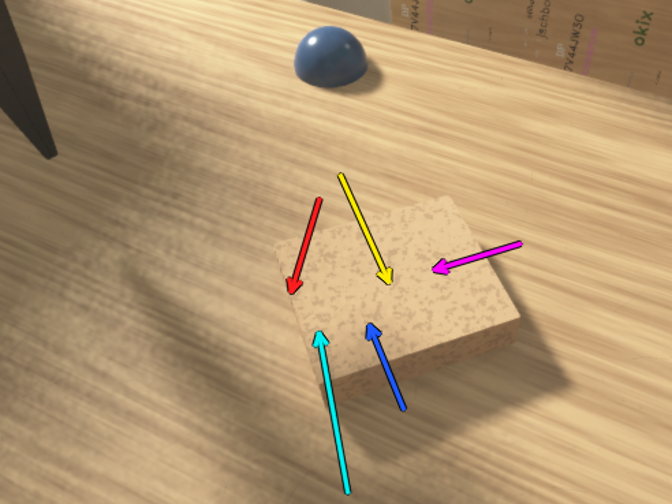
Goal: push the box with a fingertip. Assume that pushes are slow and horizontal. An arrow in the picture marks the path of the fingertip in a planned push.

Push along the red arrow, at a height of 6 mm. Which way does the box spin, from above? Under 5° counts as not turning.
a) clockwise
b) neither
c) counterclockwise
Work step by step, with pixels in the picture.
The push goes from (319, 199) to (291, 291).
In the picture, it goes mostly down.
The center of mass is at (392, 292). Projected to the push's height, it's at (392, 298).
The push's line passes left of the center of mass.
Pushing down, left of the center of mass, turns it counterclockwise.
Answer: c
